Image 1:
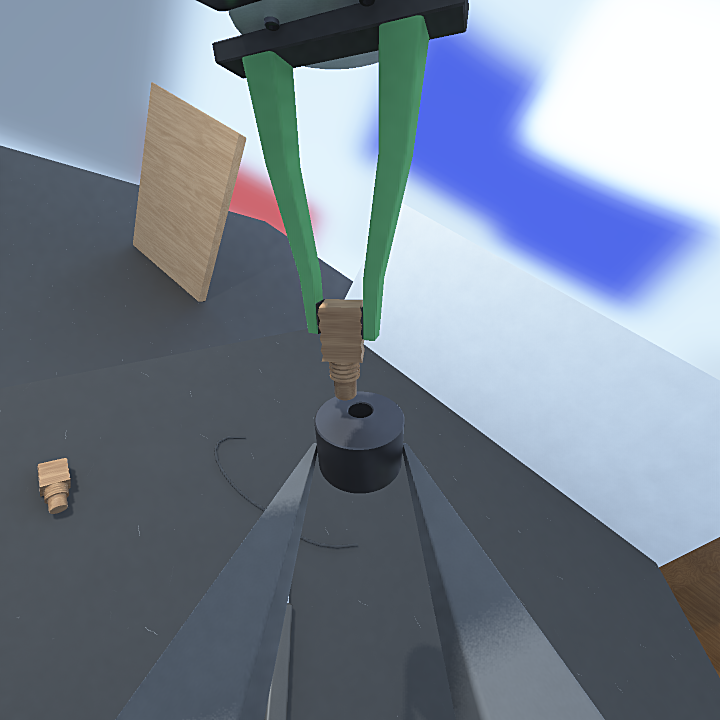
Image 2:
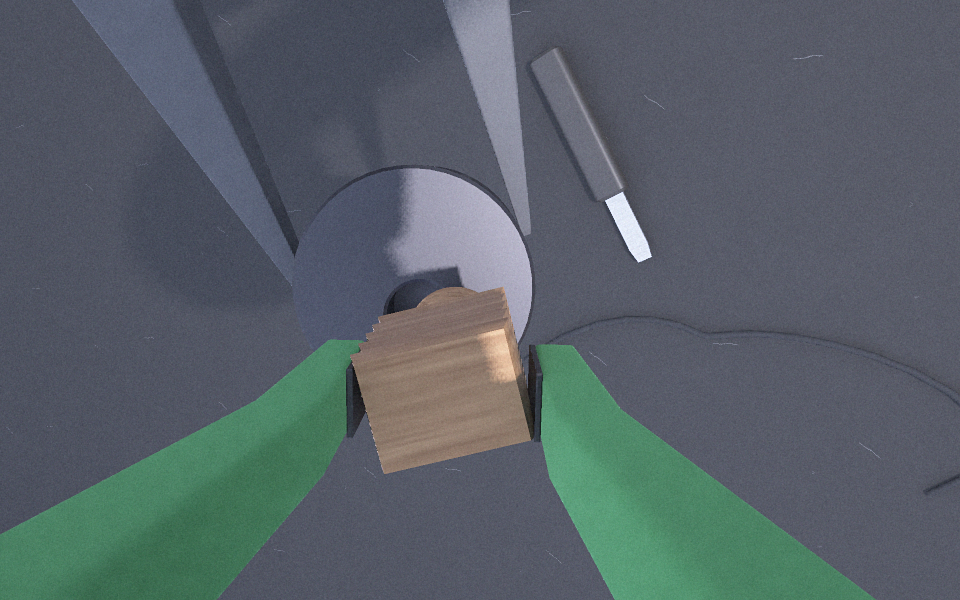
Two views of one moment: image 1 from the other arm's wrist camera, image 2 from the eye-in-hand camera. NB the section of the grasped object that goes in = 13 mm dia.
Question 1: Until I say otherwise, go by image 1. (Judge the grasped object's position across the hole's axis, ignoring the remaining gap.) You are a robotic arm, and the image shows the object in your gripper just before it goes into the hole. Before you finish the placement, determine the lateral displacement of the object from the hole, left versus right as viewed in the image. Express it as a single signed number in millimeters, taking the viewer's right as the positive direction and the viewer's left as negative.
-8 mm
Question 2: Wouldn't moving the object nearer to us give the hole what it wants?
Yes
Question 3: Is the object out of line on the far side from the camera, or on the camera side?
On the far side from the camera, 2 mm.
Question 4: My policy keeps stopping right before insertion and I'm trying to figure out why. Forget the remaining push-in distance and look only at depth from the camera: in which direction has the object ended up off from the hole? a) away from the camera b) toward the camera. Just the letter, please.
a
